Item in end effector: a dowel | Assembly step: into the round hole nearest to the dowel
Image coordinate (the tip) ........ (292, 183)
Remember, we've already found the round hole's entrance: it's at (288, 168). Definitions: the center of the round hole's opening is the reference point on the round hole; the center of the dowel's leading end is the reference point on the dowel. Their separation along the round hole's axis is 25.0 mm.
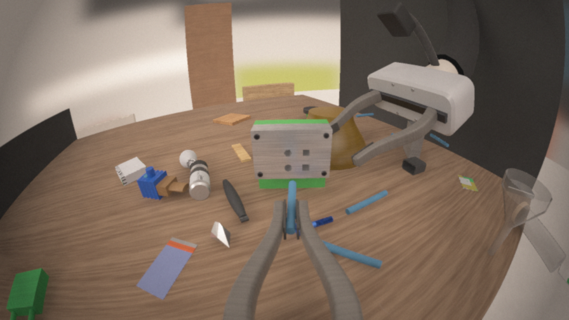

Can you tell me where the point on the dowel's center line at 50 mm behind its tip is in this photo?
(290, 223)
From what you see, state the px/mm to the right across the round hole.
1.0
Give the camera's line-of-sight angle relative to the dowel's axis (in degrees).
32°
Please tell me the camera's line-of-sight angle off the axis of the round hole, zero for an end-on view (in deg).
29°
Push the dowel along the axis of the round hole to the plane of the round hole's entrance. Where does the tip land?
(292, 169)
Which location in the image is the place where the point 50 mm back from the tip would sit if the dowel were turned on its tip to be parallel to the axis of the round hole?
(293, 223)
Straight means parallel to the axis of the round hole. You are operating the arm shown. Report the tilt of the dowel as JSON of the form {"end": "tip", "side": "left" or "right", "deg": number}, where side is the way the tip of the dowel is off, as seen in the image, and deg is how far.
{"end": "tip", "side": "right", "deg": 2}
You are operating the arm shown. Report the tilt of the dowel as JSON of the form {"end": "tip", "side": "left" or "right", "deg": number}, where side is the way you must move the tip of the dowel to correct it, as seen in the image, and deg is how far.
{"end": "tip", "side": "left", "deg": 2}
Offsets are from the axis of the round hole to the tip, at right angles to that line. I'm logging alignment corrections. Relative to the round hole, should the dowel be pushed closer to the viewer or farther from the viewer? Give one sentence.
It should be pushed closer to the viewer.
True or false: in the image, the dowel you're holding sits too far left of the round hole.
False
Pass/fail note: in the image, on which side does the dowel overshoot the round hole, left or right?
Right
